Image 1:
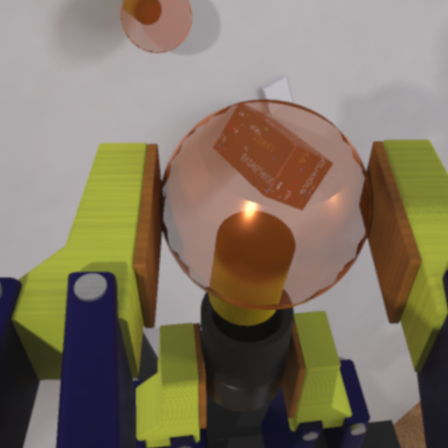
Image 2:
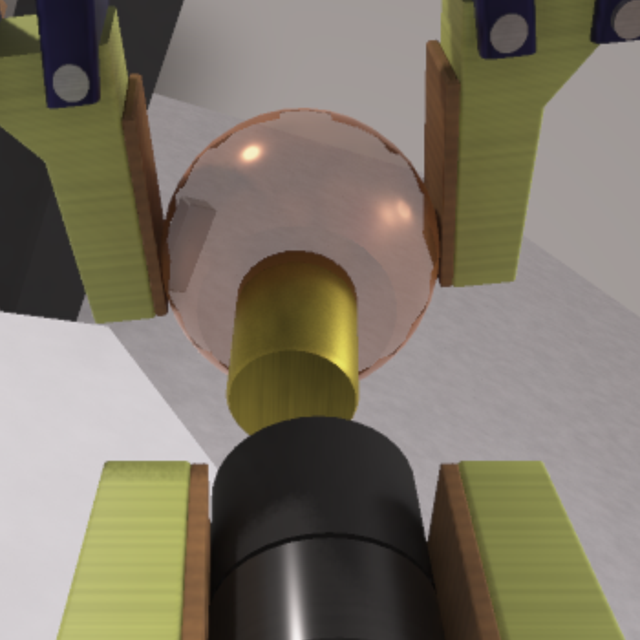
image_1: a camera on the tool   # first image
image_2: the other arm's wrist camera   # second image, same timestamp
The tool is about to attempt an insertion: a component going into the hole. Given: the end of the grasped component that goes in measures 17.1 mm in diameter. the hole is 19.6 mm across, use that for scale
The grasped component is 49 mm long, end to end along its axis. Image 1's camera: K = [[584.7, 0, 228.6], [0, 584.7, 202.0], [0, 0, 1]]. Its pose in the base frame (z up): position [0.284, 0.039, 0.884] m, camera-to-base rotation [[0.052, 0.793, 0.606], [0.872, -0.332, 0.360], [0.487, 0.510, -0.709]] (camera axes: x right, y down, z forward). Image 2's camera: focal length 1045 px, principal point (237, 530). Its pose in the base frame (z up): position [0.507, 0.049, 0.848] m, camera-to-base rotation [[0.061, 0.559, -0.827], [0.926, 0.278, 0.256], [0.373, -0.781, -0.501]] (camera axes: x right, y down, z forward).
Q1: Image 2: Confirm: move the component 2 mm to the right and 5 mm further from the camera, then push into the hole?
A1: Not yet. Tilt the component's back end 4 deg to the left and 4 deg further from the camera, pivoting on its tip. Then make that move, and guide it straight in.
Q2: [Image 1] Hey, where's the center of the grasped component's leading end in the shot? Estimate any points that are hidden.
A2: (243, 295)
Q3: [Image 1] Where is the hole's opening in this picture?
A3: (247, 309)
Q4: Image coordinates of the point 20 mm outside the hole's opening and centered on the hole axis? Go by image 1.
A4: (251, 261)
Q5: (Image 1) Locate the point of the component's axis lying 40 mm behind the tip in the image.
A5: (269, 183)
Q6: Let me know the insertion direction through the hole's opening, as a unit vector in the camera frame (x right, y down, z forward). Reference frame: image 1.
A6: [-0.03, 0.70, 0.71]
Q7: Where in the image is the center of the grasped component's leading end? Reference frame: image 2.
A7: (292, 401)
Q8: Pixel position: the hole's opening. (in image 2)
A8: (313, 496)
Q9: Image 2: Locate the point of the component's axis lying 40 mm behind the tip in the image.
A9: (300, 235)
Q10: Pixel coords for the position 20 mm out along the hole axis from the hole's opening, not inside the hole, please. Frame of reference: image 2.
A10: (305, 400)
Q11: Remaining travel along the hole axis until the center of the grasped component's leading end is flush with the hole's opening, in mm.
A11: 13 mm
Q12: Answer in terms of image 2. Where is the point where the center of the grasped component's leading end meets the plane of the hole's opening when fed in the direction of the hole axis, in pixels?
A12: (296, 466)
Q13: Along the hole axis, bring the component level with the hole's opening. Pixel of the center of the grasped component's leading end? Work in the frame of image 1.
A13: (241, 325)
